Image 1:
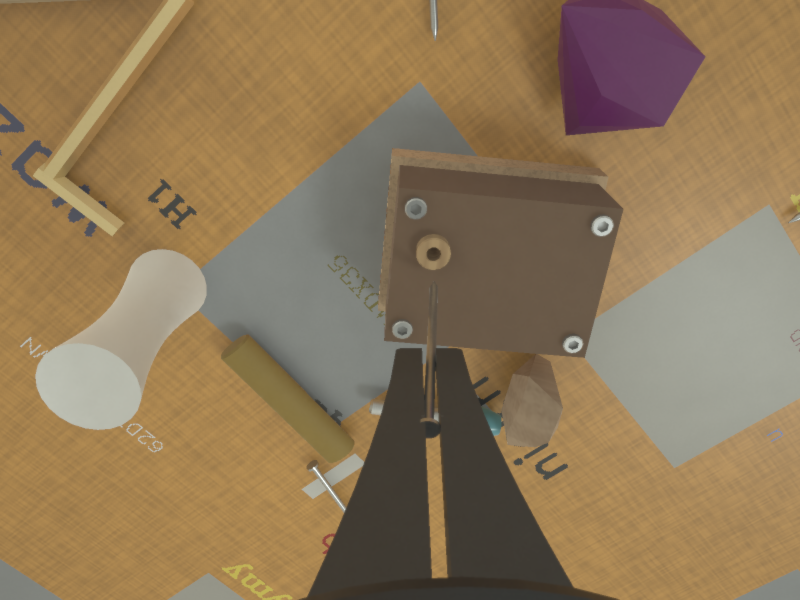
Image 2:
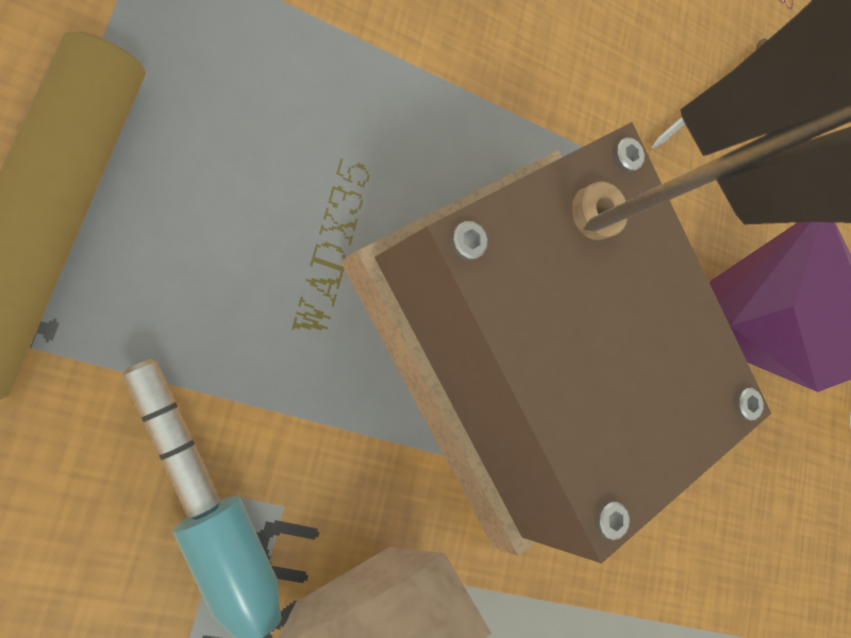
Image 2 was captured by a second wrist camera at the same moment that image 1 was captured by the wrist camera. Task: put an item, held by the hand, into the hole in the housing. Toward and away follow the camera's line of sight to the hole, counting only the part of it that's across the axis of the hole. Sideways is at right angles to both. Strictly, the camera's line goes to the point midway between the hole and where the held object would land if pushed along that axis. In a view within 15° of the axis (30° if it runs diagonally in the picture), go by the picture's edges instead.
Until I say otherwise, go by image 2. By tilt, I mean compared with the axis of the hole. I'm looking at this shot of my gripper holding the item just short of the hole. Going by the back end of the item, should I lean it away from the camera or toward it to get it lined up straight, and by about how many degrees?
Away from the camera, 9°
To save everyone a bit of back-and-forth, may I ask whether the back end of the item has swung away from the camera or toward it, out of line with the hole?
Toward
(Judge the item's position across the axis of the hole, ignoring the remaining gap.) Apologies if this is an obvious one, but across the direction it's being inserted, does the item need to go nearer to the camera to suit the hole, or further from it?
further
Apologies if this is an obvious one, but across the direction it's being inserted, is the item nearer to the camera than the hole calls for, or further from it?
nearer
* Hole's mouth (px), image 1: (433, 254)
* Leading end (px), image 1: (434, 281)
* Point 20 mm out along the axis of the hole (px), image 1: (437, 282)
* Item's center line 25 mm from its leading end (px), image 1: (432, 330)
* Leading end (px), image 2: (584, 229)
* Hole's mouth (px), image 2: (607, 208)
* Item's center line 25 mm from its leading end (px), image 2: (667, 191)
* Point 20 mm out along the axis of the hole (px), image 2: (688, 175)
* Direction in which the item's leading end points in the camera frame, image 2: [-0.26, 0.09, 0.96]
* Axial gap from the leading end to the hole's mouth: 1.5 mm
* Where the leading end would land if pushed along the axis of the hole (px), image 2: (579, 231)
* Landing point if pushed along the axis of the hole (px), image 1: (433, 279)
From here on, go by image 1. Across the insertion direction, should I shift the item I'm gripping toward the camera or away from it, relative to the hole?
I should shift it toward the camera.
